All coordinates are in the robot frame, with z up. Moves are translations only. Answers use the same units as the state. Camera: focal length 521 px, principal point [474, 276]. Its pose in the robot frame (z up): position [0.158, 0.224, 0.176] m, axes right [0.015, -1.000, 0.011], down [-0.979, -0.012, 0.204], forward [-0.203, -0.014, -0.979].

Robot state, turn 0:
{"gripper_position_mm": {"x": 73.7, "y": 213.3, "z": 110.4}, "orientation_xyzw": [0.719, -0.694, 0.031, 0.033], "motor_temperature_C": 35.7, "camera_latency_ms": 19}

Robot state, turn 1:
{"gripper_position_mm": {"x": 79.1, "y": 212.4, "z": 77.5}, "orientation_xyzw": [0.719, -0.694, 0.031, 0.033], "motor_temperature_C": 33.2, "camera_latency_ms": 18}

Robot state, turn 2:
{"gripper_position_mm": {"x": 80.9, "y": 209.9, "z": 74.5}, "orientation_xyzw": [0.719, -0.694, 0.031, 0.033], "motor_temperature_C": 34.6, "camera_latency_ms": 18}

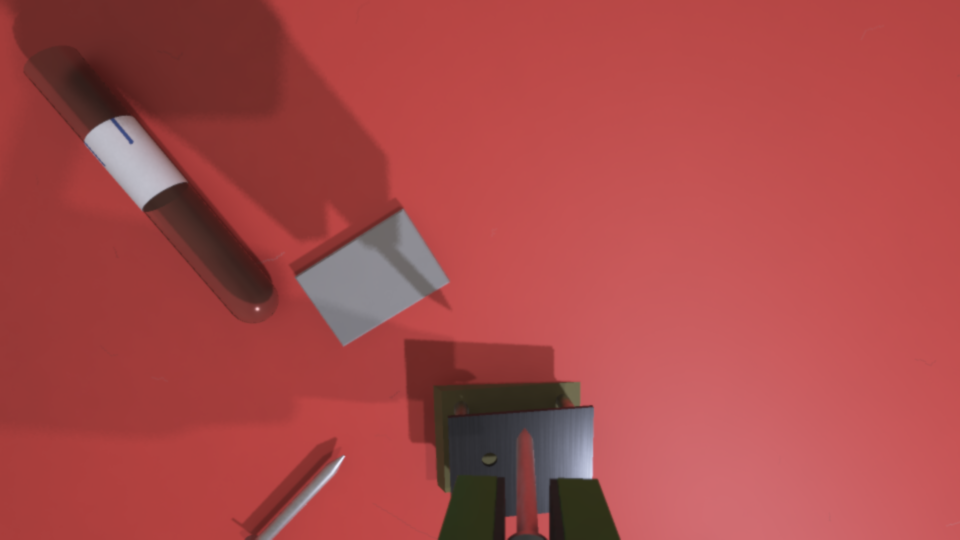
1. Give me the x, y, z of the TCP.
{"x": 80.9, "y": 209.9, "z": 74.5}
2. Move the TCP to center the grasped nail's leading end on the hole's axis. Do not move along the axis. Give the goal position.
{"x": 63.7, "y": 218.3, "z": 75.4}
